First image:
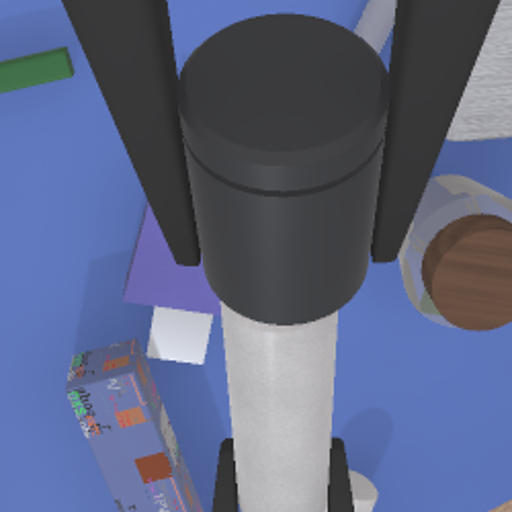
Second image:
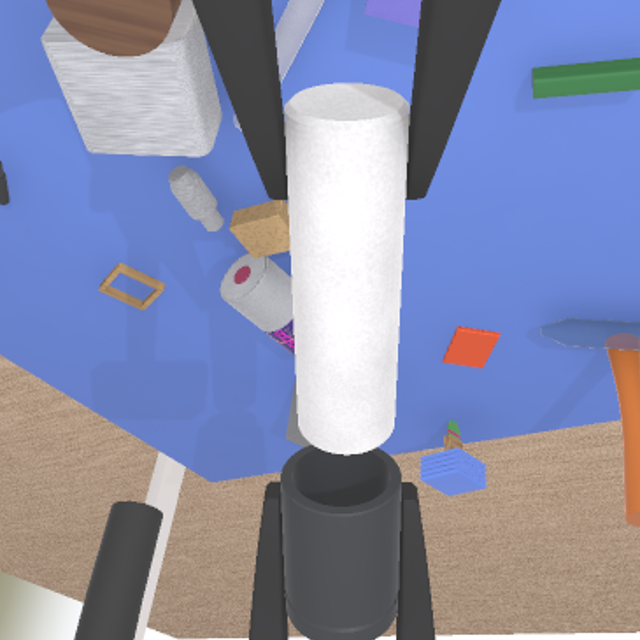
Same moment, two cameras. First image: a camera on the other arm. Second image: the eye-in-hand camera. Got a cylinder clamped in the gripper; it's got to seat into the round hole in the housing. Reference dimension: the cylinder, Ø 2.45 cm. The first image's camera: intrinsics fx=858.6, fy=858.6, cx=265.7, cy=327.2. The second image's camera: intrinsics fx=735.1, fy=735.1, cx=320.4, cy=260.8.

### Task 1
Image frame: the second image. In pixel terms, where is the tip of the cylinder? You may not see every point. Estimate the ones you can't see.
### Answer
[346, 422]

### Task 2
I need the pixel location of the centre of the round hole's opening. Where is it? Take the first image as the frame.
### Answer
[285, 256]

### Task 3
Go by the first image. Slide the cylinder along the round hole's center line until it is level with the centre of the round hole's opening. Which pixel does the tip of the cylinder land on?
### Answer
[278, 243]

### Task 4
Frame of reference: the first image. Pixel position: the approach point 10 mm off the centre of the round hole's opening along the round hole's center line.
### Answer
[286, 286]

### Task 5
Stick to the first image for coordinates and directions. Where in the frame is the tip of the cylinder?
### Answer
[279, 283]

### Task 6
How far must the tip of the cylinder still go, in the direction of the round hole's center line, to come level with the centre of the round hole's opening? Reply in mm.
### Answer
13.6 mm

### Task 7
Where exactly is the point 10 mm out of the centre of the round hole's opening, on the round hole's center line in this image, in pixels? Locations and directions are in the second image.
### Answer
[340, 440]

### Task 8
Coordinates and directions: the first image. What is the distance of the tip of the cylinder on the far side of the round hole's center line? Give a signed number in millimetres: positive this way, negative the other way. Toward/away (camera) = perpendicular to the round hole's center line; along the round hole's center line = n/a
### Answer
+3.0

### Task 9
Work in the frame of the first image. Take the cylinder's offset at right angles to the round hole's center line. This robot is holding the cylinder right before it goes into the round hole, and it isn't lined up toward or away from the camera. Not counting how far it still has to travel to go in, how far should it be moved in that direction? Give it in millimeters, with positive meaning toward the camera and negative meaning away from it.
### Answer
+3.0 mm

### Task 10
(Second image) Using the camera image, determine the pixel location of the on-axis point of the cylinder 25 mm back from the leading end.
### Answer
[346, 343]

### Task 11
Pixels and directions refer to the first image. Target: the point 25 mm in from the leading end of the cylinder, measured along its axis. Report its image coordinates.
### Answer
[280, 362]

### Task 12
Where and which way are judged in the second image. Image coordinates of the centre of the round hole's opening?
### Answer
[340, 474]

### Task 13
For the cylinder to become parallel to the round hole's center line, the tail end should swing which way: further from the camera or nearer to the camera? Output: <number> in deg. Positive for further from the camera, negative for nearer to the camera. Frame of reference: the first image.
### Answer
+10

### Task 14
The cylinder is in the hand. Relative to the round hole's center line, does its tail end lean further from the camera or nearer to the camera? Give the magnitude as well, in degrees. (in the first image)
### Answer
10 degrees nearer

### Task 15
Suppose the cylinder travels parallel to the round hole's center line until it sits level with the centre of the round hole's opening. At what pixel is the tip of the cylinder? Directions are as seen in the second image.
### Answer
[346, 466]

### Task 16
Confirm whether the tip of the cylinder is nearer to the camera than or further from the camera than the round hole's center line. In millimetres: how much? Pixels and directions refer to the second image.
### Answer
3.0 mm further
